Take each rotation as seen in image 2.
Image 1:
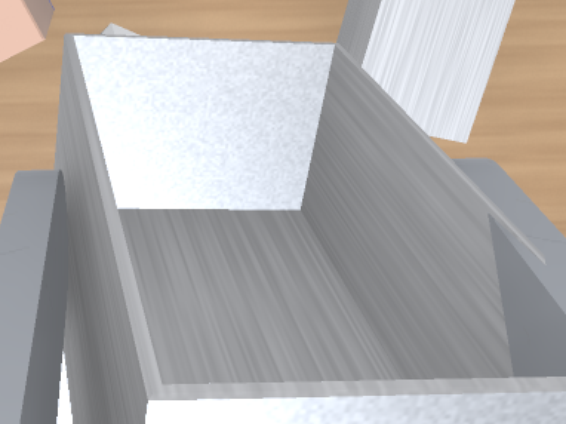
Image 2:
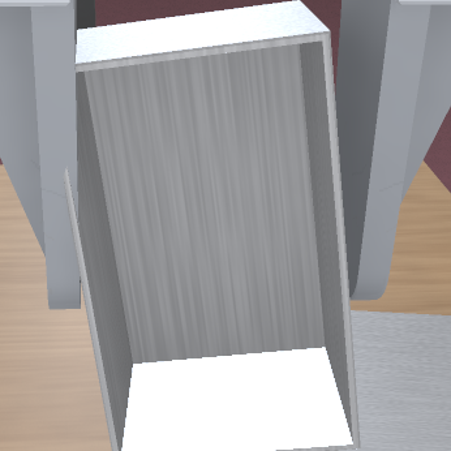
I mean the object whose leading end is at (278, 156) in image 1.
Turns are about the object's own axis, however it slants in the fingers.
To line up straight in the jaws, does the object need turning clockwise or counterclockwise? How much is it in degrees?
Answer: Clockwise, 8°
